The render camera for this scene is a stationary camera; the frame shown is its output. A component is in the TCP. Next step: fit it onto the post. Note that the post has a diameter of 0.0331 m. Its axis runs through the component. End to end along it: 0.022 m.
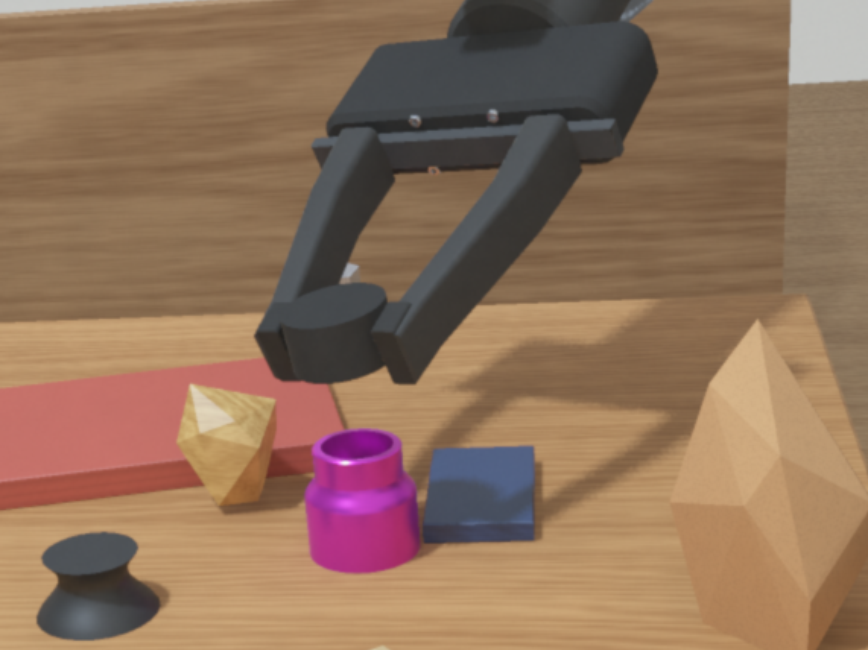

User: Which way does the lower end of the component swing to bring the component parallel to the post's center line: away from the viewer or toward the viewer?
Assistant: Toward
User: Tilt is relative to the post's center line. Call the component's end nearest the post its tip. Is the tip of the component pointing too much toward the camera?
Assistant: No
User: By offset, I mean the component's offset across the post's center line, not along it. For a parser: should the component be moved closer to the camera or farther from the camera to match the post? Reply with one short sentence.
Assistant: It should be moved farther from the camera.
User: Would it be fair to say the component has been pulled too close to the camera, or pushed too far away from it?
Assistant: pulled
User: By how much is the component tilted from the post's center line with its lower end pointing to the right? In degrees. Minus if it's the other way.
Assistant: +9
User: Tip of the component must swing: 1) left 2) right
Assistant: 1
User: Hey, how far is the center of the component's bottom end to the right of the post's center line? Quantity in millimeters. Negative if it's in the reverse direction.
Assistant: -1.5
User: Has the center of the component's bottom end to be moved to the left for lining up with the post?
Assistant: No
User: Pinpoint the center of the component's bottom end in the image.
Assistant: (346, 360)
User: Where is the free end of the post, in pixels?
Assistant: (356, 444)
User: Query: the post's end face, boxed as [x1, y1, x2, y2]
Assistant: [314, 428, 399, 461]
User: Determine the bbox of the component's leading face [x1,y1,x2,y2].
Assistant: [294, 337, 398, 384]
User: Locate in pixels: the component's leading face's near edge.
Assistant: (348, 381)
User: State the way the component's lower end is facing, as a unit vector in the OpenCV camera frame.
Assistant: [0.24, 0.85, 0.46]
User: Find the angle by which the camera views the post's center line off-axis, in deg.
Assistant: 68°
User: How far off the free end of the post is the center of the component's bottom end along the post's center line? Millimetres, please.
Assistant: 34.8 mm
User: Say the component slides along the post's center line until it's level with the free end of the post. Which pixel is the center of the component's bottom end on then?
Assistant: (353, 450)
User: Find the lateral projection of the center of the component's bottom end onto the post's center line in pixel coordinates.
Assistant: (350, 355)
